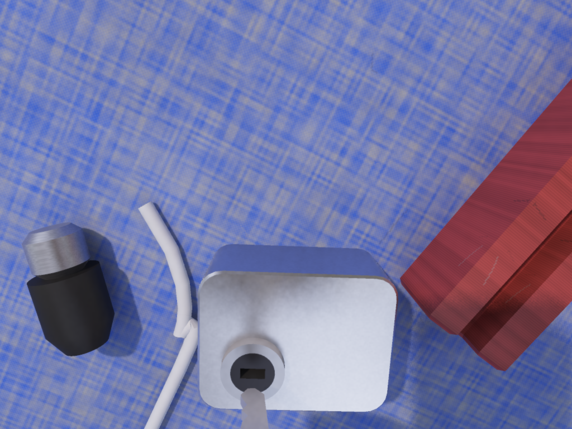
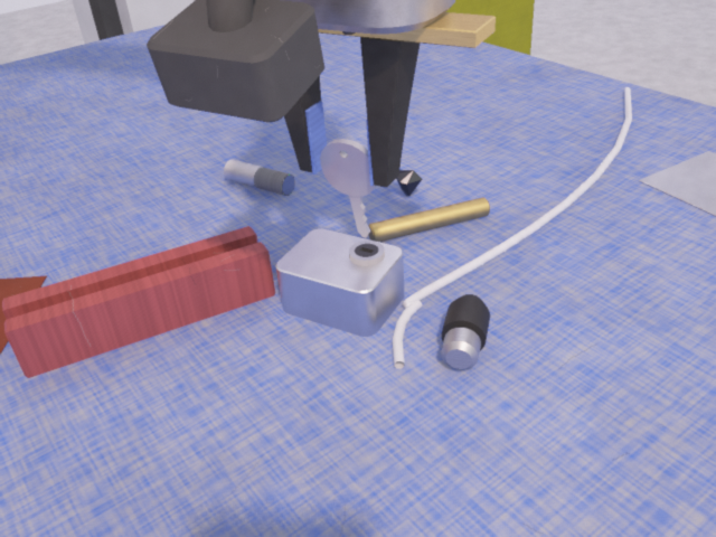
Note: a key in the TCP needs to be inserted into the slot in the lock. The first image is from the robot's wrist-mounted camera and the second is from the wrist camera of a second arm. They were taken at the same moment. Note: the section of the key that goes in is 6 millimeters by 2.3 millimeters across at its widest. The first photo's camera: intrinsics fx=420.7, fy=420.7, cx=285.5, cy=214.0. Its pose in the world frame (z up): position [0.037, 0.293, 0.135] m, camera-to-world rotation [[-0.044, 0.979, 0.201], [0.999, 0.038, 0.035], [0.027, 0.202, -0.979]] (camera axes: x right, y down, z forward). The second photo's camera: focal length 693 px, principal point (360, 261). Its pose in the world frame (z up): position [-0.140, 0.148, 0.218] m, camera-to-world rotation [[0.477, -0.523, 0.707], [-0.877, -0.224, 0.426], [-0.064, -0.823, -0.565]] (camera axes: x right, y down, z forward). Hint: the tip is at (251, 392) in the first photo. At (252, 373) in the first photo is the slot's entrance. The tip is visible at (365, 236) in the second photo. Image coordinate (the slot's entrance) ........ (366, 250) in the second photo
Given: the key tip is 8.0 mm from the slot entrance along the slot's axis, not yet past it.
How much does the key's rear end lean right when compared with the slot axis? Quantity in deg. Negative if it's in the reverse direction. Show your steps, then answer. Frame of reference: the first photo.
Tip at (251, 392)
10 mm back along its center line: (252, 415)
If it were straight, that would be at (248, 419)
The difference has a component of 3.5 px right
At about 4.43 px/mm, that's 3.5 / 4.43 = 0.8 mm
Its rear end leans asin(0.8 / 10) = 5° that way, so its tip points left
Answer: 5
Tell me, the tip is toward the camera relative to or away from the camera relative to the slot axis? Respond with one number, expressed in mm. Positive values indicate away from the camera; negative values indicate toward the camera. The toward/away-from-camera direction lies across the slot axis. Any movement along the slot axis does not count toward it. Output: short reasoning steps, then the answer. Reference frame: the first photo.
The first photo: tip at (251, 392), slot at (252, 373)
The second photo: tip at (365, 236), slot at (366, 250)
Let g be the gap along the axis, d the offset away from the first photo's camera, and s the offset to the right in the first photo
s ≈ 0.1 mm
In the first photo it looks 4.5 mm out along the axis: 0.54 g + 0.84 d = 4.5
In the second photo it looks 6.8 mm out along the axis: 0.83 g + 0.46 d + 0.3 s = 6.8
Solving: g = 8.1 mm, d = 0.2 mm
Answer: 0.2
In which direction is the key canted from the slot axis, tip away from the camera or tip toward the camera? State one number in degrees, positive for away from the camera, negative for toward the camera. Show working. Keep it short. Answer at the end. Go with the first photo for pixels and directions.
If it were straight, the key would be seen about 35° from end-on
It's seen about 28° from end-on
Its rear end leans 35 - 28 = 7° toward the camera, so its tip points away from the camera
Answer: 7
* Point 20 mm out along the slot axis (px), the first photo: (247, 425)
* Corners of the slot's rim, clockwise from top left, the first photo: (240, 368), (265, 368), (264, 378), (239, 378)
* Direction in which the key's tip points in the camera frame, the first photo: [-0.12, -0.09, 0.99]
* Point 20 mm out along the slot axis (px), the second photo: (364, 214)
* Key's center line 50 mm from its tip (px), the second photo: (343, 144)
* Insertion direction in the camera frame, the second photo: [0.06, 0.82, 0.57]
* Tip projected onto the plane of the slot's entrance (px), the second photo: (366, 250)
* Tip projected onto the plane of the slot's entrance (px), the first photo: (252, 374)
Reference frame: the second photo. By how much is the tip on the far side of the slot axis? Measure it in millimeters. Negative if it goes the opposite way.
0.2
